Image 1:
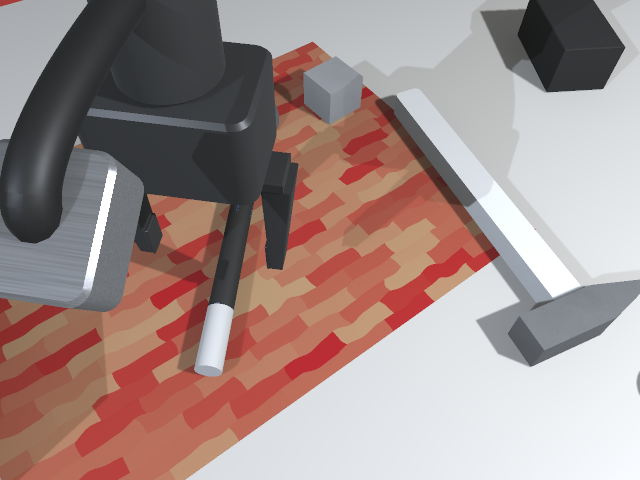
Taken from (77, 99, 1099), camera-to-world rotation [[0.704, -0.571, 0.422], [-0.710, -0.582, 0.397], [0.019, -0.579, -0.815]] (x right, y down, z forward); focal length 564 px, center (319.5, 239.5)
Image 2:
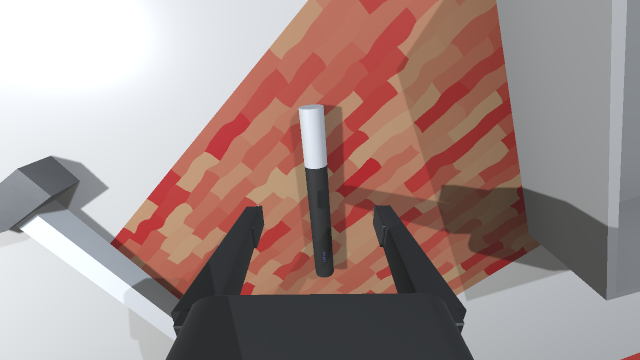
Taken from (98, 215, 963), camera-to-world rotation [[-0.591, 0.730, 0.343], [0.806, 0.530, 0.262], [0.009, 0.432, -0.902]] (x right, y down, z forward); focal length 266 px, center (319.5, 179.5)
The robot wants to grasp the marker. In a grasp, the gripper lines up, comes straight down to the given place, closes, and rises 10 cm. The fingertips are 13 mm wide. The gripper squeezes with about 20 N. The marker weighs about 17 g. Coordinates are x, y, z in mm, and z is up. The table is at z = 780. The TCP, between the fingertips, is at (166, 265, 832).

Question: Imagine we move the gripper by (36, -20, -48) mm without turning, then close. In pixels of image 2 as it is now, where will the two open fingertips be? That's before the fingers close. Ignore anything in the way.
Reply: (227, 200) and (311, 199)

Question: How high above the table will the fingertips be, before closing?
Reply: 4 mm

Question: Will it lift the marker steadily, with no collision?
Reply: No
